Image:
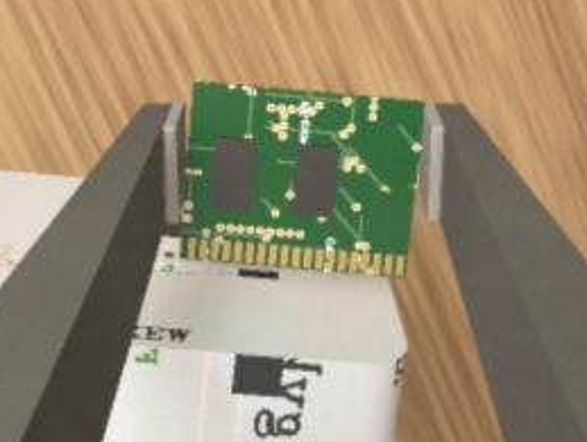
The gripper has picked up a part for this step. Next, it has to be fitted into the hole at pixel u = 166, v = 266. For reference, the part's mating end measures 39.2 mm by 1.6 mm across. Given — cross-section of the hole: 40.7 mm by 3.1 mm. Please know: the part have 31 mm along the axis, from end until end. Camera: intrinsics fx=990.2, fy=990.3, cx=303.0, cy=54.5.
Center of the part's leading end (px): [292, 267]
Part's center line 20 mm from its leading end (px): [303, 155]
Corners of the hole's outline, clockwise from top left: [53, 253], [279, 272], [279, 279], [50, 260]
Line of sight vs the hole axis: 64.8°
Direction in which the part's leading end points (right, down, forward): [-0.09, 0.98, 0.16]

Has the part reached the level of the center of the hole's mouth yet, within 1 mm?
No
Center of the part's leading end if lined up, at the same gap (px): [169, 241]
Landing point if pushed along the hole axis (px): [289, 292]

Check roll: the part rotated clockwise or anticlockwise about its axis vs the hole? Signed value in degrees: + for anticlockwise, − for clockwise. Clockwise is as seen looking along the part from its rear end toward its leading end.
-2.7

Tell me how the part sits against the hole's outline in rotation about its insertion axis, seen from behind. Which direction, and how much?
Clockwise, 2.7 degrees

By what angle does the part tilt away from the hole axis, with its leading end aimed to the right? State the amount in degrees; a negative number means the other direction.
+1.1

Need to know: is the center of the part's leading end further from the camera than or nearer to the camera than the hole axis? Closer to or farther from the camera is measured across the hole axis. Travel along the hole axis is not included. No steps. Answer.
Nearer

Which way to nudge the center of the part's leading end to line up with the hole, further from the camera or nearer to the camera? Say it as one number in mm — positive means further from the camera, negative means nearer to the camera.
+5.9

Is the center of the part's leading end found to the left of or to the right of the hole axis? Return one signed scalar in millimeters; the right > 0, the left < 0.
+22.1

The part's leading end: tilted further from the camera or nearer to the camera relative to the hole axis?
Nearer

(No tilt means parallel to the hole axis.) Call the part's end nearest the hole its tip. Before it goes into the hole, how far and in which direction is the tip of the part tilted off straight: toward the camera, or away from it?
3.3° toward the camera
